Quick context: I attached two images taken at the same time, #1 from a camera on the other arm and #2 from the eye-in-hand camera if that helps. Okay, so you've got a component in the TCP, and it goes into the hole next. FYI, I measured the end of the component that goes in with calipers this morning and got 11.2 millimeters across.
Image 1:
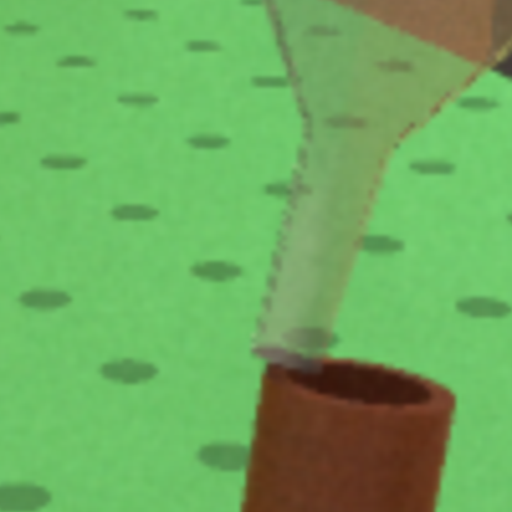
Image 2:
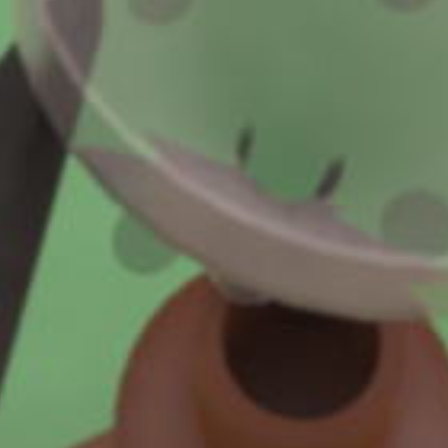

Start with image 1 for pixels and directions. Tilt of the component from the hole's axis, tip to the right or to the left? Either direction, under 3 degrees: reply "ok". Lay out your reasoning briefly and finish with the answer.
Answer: Tip at (285, 359)
30 mm back along its center line: (351, 128)
If it were straight, that would be at (323, 124)
The difference has a component of 28.4 px to the right
At about 8.25 px/mm, that's 28.4 / 8.25 = 3.4 mm
Its back end leans asin(3.4 / 30) = 7° that way, so its tip points to the left
Answer: Left
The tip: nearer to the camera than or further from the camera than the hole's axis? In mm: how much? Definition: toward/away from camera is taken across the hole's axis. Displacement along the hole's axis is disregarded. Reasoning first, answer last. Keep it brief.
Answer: Image 1: tip at (285, 359), hole at (359, 383)
Image 2: tip at (247, 266), hole at (301, 337)
Let g be the gap along the axis, d the offset away from image 1's camera, and s the offset to the right in image 1
s ≈ -9.6 mm
In image 1 it looks 1.4 mm out along the axis: 0.97 g + 0.25 d = 1.4
In image 2 it looks 6.8 mm out along the axis: 0.35 g + 0.84 d - 0.42 s = 6.8
Solving: g = 0.7 mm, d = 3.0 mm
Answer: Further, 3.0 mm
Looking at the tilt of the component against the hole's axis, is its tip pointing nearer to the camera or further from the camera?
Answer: Nearer
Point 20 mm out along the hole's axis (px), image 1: (386, 226)
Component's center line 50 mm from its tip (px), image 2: (330, 54)
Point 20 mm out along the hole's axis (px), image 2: (310, 266)
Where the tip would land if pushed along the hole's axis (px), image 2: (247, 269)
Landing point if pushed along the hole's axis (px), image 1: (284, 365)
